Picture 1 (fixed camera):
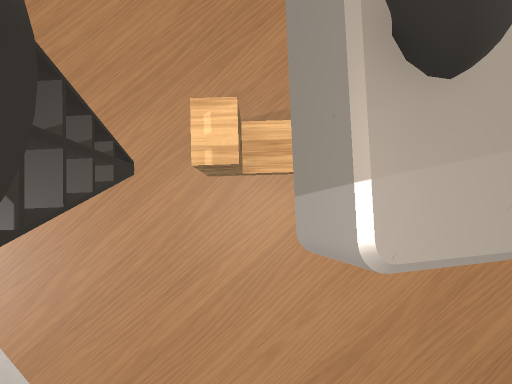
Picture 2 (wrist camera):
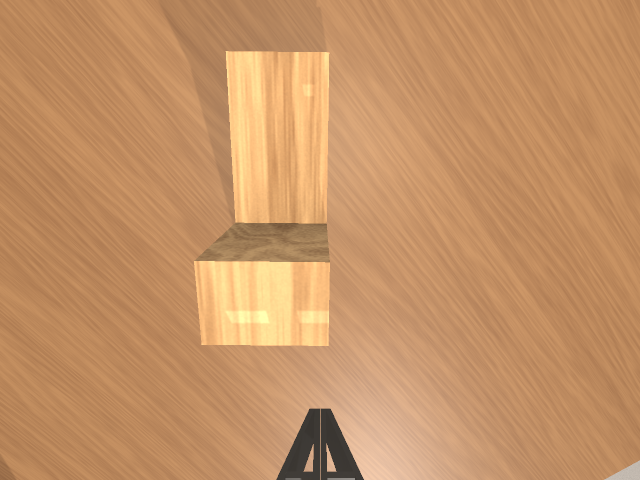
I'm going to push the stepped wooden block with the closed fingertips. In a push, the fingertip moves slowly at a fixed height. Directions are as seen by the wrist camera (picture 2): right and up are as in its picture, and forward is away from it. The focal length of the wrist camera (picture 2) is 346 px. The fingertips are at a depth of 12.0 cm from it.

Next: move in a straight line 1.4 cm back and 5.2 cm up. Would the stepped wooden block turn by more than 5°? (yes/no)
yes

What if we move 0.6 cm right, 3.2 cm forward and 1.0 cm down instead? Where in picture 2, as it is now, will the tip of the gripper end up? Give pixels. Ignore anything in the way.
(333, 408)

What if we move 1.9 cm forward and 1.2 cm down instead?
(320, 427)

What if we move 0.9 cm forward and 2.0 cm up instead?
(320, 358)

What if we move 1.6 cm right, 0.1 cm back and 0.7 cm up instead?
(365, 405)

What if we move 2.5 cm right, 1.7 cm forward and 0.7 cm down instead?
(384, 418)
